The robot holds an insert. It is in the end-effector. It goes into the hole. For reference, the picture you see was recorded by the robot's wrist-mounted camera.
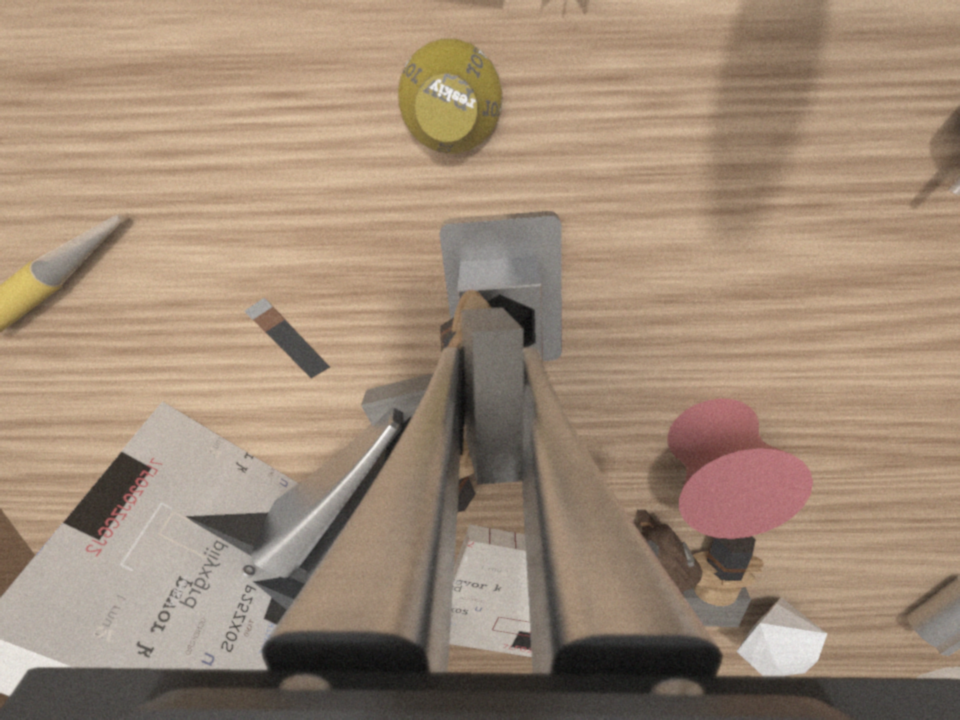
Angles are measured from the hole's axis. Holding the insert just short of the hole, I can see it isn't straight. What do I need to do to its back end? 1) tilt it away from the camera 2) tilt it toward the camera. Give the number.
1
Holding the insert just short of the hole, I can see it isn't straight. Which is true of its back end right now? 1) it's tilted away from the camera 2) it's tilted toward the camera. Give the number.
2
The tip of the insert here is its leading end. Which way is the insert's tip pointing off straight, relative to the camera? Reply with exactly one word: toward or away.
away
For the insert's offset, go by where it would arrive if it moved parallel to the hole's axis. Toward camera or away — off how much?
1.9 mm away from the camera.
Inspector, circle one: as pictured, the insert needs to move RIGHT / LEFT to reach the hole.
Right
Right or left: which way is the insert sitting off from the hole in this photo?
left
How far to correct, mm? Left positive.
-10.3 mm
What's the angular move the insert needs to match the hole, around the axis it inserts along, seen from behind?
4 degrees counterclockwise
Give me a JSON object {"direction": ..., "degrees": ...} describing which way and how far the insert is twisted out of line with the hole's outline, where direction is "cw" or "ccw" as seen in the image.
{"direction": "cw", "degrees": 4}
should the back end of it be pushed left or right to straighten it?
left
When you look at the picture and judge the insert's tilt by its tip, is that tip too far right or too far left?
The tip is too far left.
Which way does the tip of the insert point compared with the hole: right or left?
Left
